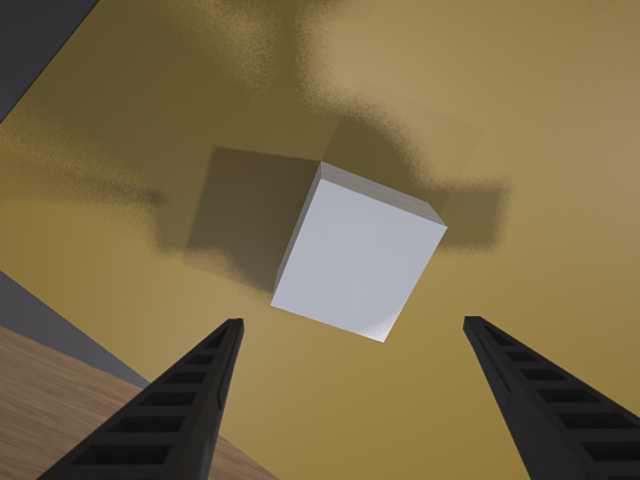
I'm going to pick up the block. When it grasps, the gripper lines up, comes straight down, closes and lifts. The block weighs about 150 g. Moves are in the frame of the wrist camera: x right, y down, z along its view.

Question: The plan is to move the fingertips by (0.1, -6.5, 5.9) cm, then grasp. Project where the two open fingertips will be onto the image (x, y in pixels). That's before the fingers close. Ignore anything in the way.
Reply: (269, 169) and (423, 166)

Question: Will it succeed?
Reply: No

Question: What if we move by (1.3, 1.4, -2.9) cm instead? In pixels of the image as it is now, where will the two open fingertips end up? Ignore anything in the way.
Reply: (269, 396) and (547, 394)

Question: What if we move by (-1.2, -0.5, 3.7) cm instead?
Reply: (232, 296) and (406, 294)

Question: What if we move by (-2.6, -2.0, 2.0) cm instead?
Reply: (187, 265) and (379, 262)

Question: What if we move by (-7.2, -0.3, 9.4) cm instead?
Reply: (152, 284) and (283, 283)

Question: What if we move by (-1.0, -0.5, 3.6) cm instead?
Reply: (237, 295) and (411, 293)

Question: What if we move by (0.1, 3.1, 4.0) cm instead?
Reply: (262, 375) and (433, 373)

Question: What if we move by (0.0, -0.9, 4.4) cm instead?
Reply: (262, 284) and (429, 282)
